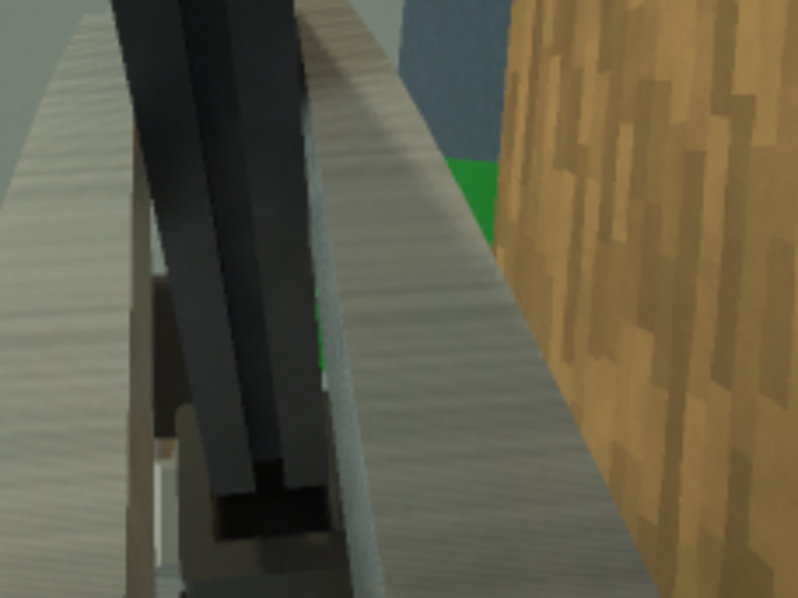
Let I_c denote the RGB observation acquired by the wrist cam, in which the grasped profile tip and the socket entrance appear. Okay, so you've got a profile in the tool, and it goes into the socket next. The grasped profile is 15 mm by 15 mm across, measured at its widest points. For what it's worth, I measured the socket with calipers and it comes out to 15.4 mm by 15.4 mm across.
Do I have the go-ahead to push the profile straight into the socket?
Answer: Yes. It's lined up and straight, so guide it straight in.
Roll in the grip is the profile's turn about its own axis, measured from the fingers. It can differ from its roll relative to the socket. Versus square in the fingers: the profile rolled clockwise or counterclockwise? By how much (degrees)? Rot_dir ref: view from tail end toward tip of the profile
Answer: 1 degree counterclockwise
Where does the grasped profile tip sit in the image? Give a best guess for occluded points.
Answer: (266, 436)
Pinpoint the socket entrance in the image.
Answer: (271, 478)
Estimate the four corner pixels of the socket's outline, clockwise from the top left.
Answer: (213, 434), (319, 423), (334, 527), (219, 537)
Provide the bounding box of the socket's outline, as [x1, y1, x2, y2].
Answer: [213, 423, 334, 537]
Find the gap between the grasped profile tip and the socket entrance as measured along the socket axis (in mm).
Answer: 10.5
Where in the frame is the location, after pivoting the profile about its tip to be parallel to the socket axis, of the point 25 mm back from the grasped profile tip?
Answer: (250, 321)
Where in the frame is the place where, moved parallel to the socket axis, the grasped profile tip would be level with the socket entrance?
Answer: (271, 478)
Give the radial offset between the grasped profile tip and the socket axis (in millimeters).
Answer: 0.1
